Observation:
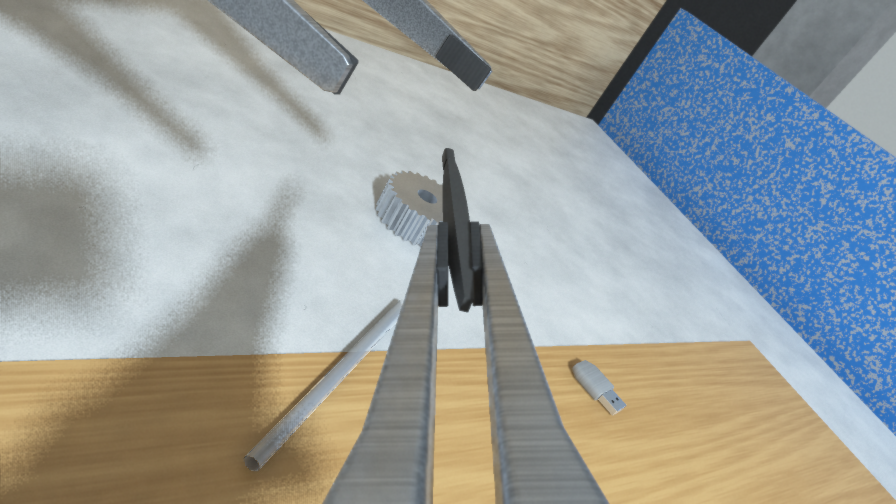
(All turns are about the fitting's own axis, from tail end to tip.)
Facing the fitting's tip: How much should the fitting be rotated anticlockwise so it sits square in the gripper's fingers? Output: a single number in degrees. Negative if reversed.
-19
